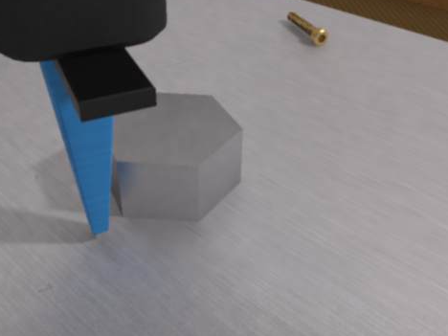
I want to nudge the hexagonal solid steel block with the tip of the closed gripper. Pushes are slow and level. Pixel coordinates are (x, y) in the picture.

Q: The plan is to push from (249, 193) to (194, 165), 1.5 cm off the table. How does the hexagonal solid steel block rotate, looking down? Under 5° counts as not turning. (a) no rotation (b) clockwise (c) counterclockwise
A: a
